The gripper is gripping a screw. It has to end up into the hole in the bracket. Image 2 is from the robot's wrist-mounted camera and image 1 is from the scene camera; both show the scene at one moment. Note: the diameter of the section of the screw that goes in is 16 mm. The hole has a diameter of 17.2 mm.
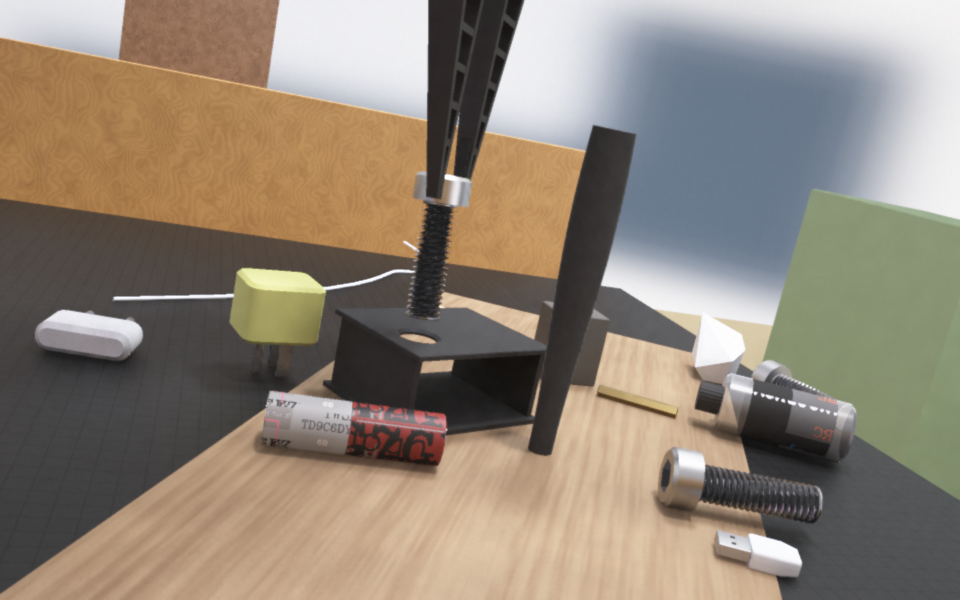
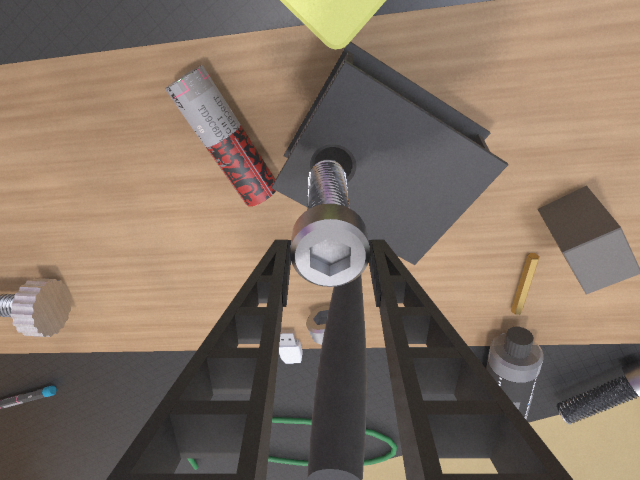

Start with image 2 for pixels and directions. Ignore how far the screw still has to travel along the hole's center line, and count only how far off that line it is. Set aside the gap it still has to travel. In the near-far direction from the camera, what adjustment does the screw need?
Move it nearer the camera.
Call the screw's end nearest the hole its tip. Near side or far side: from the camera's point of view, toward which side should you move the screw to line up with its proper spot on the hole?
Near side
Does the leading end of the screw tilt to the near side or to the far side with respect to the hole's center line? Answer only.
Far side
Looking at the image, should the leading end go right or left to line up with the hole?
Right
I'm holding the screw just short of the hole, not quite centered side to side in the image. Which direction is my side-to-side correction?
Rightward.
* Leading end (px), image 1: [422, 317]
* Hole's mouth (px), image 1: [419, 335]
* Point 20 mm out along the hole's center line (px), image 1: [427, 292]
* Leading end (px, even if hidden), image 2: [327, 176]
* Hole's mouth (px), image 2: [333, 166]
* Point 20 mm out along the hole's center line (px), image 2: [329, 187]
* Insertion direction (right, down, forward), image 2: [0.10, -0.57, 0.81]
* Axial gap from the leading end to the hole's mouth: 9.2 mm
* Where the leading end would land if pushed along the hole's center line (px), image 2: [329, 167]
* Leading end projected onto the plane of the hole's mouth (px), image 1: [418, 336]
